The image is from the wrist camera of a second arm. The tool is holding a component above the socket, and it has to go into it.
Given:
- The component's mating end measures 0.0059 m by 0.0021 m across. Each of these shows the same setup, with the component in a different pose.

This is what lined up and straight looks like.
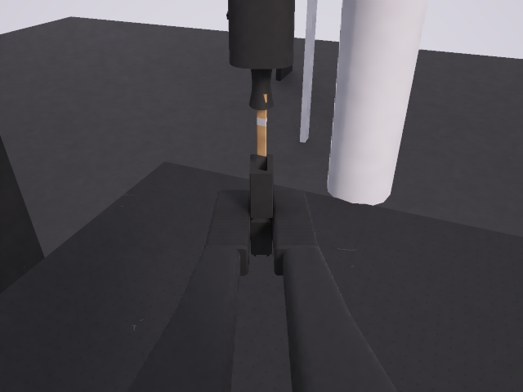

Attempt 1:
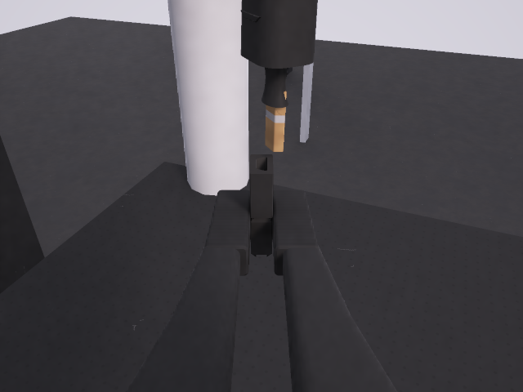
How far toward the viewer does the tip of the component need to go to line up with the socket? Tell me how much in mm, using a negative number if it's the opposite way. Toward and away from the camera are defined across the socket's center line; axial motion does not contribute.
2.6
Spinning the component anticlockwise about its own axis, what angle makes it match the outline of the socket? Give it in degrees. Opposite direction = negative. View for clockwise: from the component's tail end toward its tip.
-28.0
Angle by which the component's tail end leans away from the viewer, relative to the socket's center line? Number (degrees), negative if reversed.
0.0
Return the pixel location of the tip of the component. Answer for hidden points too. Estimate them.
(272, 147)
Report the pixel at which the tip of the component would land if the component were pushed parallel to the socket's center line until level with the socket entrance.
(272, 158)
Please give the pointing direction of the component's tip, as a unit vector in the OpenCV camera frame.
[-0.02, 0.84, 0.54]

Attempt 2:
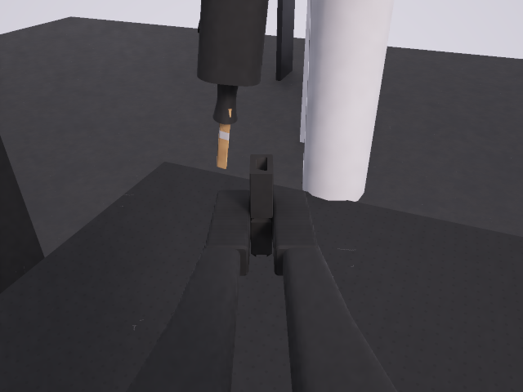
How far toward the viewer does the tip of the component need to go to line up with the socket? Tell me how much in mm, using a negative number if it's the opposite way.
-0.4
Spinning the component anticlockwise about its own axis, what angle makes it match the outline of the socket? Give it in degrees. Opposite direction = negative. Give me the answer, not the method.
-4.3
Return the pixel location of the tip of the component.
(221, 162)
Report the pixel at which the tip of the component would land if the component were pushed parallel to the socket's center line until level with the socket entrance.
(221, 165)
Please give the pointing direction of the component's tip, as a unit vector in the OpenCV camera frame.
[-0.12, 0.83, 0.54]

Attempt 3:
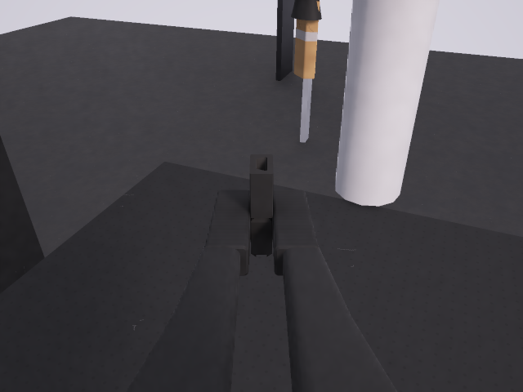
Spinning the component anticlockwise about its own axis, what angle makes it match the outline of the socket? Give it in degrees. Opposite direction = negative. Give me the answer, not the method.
-23.4
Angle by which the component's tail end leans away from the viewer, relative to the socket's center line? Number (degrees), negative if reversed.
2.3
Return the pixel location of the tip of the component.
(302, 75)
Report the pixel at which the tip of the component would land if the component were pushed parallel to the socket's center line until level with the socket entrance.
(298, 164)
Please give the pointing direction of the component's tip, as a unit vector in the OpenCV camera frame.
[-0.01, 0.86, 0.51]

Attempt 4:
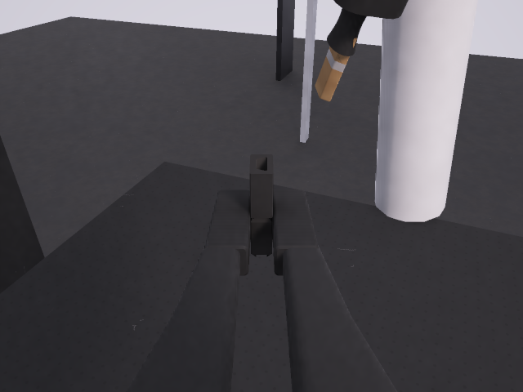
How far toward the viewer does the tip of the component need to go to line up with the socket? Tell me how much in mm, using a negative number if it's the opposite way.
-0.5
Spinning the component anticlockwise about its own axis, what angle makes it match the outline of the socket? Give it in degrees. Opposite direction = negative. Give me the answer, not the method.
-11.5
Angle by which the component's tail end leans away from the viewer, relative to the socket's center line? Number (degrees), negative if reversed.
-16.4
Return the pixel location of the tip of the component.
(321, 92)
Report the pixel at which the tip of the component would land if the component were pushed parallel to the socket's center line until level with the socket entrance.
(315, 166)
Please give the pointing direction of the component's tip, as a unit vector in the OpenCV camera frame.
[-0.22, 0.62, 0.75]

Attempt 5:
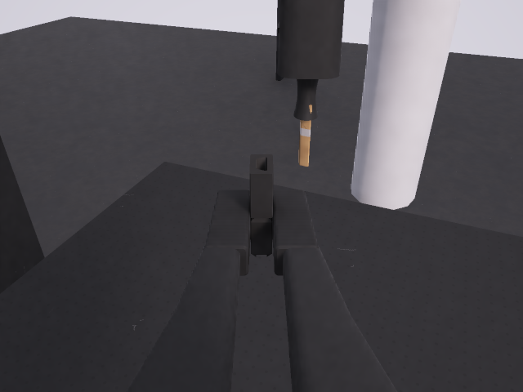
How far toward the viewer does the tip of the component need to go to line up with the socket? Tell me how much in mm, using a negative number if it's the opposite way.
1.0
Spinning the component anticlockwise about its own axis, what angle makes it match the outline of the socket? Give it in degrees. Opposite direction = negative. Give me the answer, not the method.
3.1
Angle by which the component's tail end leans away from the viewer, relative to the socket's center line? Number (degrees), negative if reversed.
3.9
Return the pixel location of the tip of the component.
(303, 161)
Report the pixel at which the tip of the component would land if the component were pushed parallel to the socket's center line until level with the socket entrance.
(303, 162)
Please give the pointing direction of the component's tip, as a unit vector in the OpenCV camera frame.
[0.00, 0.87, 0.49]
